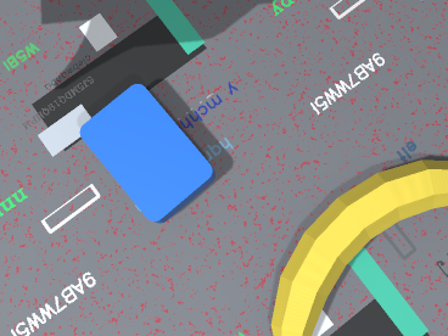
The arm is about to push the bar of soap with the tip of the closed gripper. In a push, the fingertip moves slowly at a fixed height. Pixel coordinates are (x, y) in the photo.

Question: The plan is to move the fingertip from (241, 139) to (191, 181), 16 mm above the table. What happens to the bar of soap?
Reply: It slides, and turns clockwise by about 20° (seen from above).
